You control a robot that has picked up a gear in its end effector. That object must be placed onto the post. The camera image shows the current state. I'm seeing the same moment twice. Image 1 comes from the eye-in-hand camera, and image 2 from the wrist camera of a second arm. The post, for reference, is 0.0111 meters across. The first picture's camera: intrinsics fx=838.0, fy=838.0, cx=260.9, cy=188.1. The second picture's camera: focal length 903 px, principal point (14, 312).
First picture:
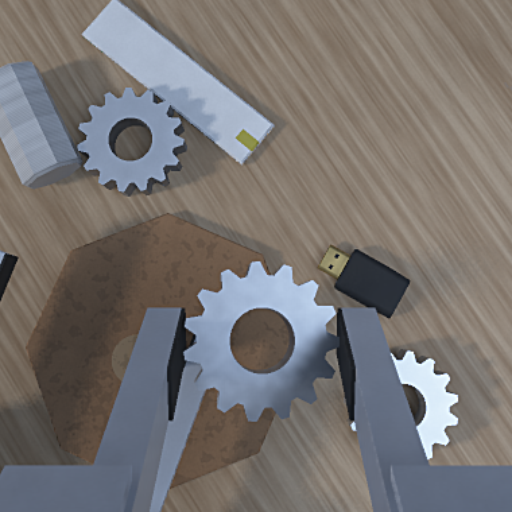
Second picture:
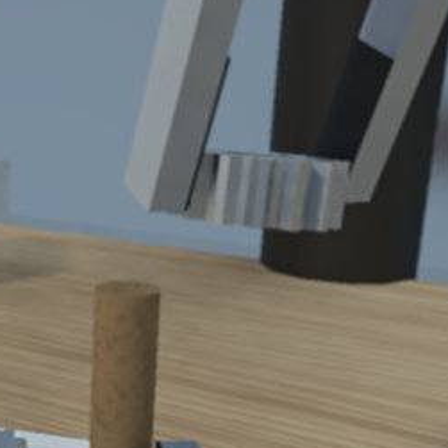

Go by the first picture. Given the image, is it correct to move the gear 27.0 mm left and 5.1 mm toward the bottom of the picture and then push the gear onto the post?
No. Tilt the gear's rear end 4° left, pivoting on its leading end. Then make that move, and push it straight on.
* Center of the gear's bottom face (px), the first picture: (258, 338)
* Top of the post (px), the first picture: (136, 360)
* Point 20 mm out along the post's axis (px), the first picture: (121, 367)
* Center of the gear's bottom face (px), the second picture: (250, 217)
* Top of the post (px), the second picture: (127, 288)
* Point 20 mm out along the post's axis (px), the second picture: (132, 169)
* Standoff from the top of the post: 9.9 mm
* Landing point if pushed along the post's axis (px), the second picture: (246, 271)
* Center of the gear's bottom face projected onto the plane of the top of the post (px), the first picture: (258, 336)
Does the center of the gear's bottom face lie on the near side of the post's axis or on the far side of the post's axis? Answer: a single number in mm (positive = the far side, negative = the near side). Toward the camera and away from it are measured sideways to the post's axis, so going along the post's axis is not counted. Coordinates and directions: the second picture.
+18.5
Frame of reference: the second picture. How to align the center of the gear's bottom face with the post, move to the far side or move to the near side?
Near side
